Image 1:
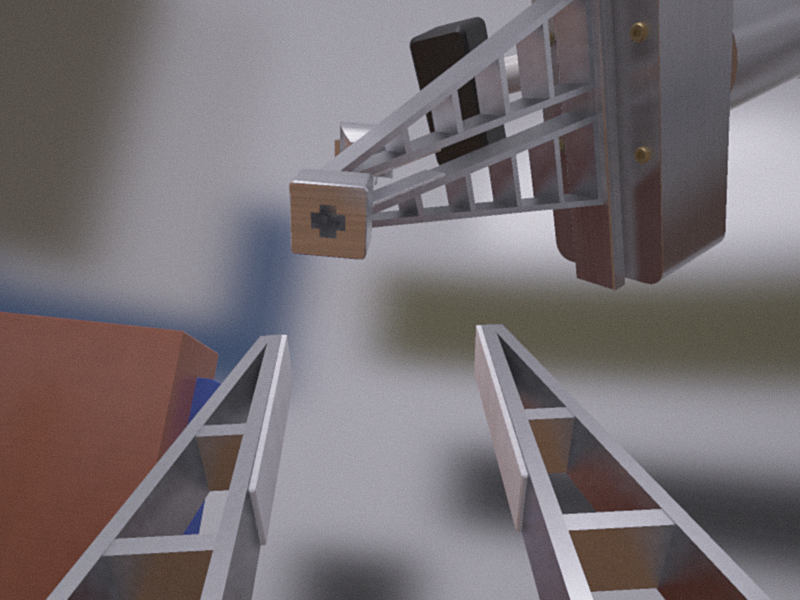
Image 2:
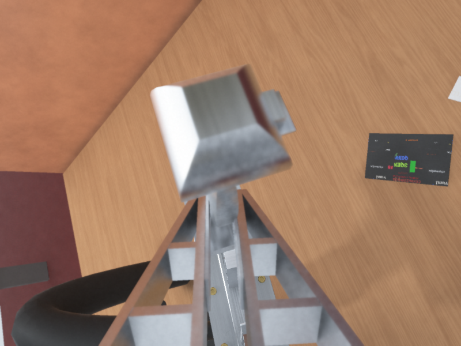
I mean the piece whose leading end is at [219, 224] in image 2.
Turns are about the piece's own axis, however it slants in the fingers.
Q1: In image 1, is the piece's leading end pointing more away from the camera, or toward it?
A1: toward

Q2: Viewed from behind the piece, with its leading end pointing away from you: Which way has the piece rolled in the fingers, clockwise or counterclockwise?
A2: counterclockwise

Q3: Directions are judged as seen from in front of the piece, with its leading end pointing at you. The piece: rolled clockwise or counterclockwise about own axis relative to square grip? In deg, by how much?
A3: clockwise, 15 deg

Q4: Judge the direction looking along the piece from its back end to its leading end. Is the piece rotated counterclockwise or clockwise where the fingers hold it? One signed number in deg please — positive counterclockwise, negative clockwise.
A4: 15

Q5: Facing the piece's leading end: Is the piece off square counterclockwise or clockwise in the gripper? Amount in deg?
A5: clockwise, 15 deg
